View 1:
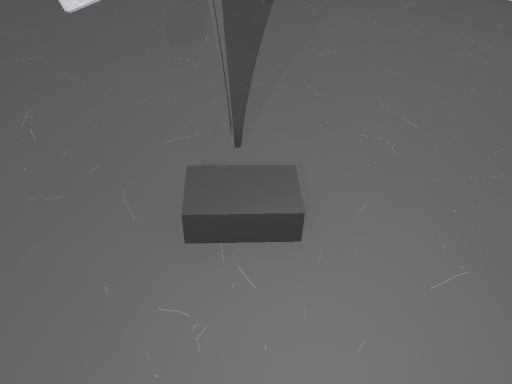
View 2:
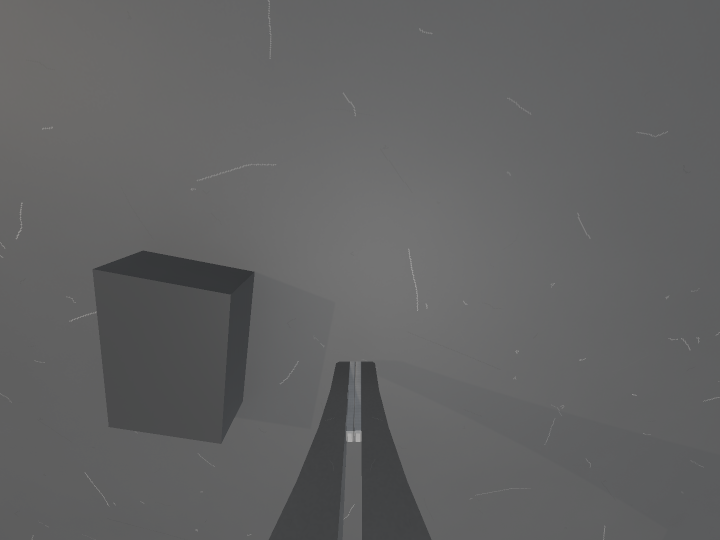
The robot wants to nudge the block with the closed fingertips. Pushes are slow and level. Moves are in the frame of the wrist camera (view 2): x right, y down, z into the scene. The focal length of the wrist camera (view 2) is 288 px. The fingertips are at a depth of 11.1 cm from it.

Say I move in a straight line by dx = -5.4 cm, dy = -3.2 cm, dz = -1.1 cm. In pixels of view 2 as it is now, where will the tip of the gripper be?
(200, 284)

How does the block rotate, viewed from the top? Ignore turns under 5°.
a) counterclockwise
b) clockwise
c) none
a
